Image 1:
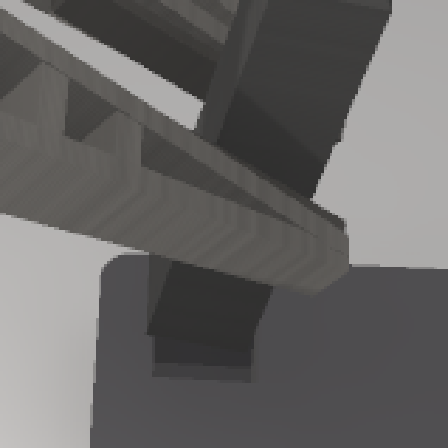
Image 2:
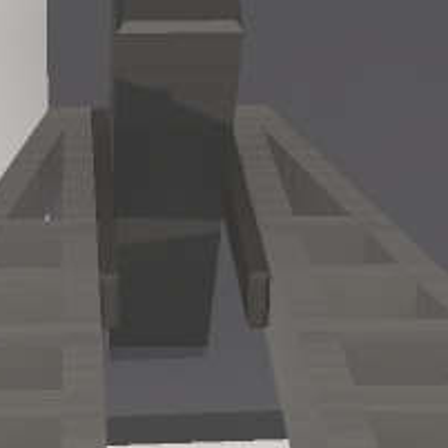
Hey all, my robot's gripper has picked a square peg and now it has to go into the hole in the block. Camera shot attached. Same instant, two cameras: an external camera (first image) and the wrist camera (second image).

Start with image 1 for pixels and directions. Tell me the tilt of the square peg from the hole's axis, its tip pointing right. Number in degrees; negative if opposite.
-11
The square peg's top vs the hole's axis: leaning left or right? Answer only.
right
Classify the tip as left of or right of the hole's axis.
left
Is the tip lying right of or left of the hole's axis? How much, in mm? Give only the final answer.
left, 1.3 mm
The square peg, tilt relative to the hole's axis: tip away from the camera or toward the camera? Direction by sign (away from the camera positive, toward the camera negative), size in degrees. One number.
+3
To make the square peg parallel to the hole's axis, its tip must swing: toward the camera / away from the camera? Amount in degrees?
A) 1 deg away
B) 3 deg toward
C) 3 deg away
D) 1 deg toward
B
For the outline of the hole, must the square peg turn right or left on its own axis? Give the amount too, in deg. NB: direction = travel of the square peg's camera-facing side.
0 deg
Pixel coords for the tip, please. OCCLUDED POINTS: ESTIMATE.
(195, 307)
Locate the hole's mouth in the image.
(205, 340)
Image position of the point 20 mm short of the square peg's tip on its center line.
(245, 179)
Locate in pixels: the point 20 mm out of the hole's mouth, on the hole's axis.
(216, 202)
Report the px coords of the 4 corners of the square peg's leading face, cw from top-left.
(154, 265), (238, 281), (237, 350), (151, 334)
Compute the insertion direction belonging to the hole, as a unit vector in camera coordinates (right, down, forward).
[0.03, 0.74, 0.67]
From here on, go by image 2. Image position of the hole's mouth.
(155, 311)
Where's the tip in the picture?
(155, 306)
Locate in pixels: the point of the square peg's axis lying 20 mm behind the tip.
(162, 195)
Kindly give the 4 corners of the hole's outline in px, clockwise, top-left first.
(106, 267), (200, 264), (207, 357), (109, 361)
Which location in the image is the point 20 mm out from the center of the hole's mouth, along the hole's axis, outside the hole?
(152, 238)
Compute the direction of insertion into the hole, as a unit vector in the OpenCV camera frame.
[0.06, 0.58, 0.81]
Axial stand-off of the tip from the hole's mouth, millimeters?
4.9 mm
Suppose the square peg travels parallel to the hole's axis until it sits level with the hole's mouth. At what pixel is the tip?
(156, 322)
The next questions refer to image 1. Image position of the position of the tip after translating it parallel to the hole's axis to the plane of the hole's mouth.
(193, 339)
